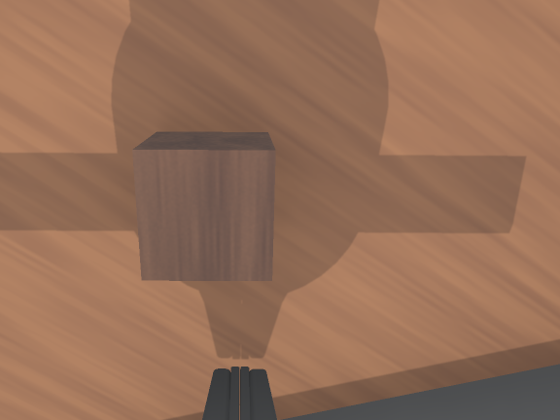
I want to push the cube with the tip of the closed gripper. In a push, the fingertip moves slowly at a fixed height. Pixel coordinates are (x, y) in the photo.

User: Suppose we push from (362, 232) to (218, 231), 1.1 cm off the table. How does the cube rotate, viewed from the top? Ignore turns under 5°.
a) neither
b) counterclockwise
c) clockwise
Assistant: c
